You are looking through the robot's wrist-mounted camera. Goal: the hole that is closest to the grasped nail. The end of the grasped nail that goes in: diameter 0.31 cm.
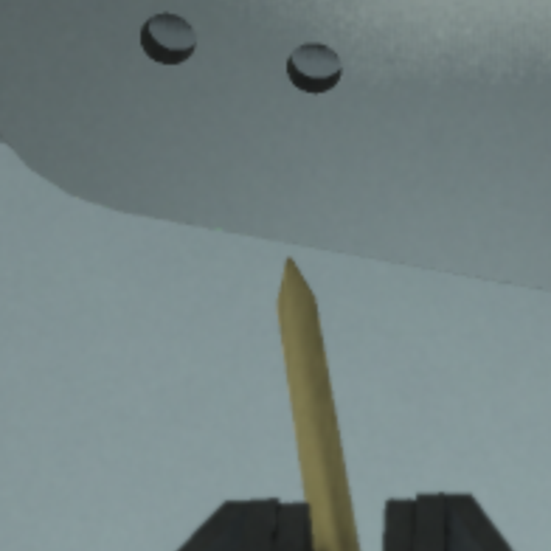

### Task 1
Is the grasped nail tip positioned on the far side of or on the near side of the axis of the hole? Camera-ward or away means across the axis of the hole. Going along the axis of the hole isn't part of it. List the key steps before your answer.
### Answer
Tip at (289, 258), hole at (314, 68)
Gap along the axis ≈ 28.6 mm
Pushed straight in, it lands at (320, 106)
Its miss has a component of 36.2 px to the far side
Scale that way ≈ 8.94 px/mm
Offset = 36.2 / 8.94 = 4.0 mm
Answer: far side
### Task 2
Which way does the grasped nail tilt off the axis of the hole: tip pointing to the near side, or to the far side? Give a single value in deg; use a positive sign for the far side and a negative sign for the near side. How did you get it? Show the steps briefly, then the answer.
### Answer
Tip at (289, 258)
20 mm back along its center line: (323, 473)
If it were straight, that would be at (255, 421)
The difference has a component of 52.2 px to the far side
At about 11.86 px/mm, that's 52.2 / 11.86 = 4.4 mm
Its back end leans asin(4.4 / 20) = 13° that way, so its tip points to the near side
Answer: -13
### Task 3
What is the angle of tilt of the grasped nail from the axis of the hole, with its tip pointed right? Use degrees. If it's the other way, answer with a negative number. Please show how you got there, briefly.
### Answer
Tip at (289, 258)
20 mm back along its center line: (323, 473)
If it were straight, that would be at (255, 421)
The difference has a component of 79.7 px right
At about 14.76 px/mm, that's 79.7 / 14.76 = 5.4 mm
Its back end leans asin(5.4 / 20) = 16° that way, so its tip points left
Answer: -16
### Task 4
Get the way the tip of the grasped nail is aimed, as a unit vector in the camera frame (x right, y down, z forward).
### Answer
[-0.23, -0.61, 0.76]
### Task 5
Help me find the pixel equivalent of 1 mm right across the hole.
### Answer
10.0
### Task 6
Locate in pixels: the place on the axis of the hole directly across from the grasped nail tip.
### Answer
(280, 212)
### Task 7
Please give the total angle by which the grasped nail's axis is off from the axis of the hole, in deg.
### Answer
20°
